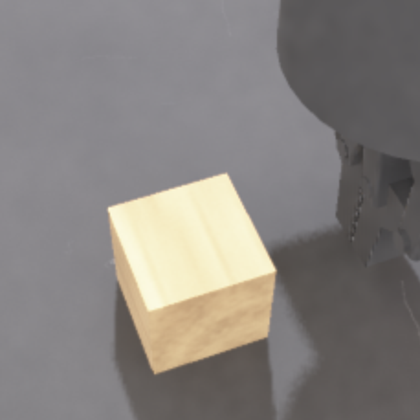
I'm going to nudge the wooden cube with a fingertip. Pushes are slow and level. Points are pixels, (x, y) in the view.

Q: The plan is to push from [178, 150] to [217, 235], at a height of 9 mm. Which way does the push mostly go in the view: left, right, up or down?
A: down

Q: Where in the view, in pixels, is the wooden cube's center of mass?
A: [189, 274]

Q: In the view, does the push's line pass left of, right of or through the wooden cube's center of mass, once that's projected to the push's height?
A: Right of it

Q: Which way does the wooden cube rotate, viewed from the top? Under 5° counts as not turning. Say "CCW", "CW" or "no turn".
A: CW
